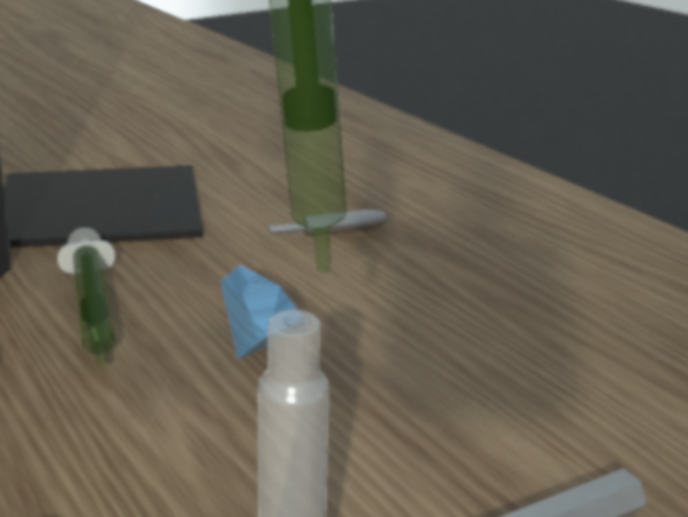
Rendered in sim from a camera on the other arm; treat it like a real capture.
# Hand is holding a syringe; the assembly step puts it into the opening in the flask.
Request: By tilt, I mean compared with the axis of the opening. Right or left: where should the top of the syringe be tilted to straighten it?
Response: right
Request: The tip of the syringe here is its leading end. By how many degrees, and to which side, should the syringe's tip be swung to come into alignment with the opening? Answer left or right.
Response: 5 degrees, left
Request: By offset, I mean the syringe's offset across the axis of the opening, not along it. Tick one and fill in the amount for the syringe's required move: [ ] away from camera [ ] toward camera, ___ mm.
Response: Toward camera, 3 mm
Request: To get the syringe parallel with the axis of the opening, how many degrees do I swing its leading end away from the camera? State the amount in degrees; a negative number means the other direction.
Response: -7
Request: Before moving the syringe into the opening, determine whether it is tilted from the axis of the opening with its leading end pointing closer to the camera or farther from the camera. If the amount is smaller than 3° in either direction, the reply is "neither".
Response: farther
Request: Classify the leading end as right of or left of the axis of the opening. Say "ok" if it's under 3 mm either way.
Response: right
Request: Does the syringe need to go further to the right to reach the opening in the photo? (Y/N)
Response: N
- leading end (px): (324, 269)
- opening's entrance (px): (294, 321)
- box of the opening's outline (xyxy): [282, 316, 305, 327]
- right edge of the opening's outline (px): (305, 321)
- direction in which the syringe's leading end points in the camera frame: [0.10, 0.87, 0.48]
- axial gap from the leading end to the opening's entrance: 12 mm
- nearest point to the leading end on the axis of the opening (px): (294, 273)
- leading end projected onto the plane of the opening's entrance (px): (323, 316)
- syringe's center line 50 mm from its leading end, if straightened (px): (328, 55)
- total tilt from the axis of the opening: 9°
